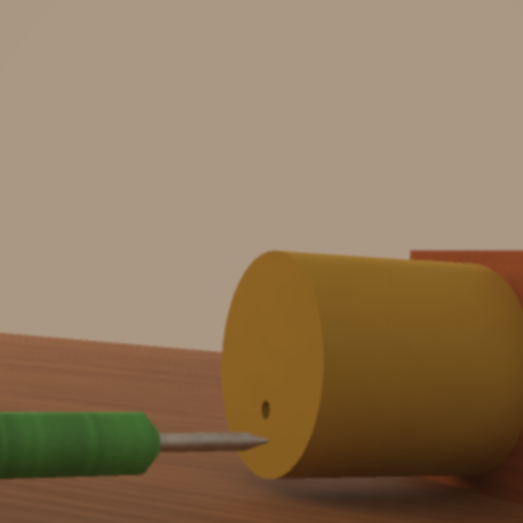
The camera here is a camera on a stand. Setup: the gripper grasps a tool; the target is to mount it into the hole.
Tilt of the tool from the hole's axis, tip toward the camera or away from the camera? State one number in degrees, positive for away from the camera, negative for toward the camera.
5
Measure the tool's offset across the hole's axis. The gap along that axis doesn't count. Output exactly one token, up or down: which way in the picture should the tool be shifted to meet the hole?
up
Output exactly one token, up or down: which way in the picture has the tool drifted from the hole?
down
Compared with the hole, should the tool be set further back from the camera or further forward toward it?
Further back
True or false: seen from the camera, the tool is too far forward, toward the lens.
True
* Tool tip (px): (268, 441)
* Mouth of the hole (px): (265, 409)
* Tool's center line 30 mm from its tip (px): (47, 444)
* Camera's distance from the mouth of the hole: 20.4 cm
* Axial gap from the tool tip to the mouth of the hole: 13.7 mm
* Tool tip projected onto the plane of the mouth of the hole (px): (361, 440)
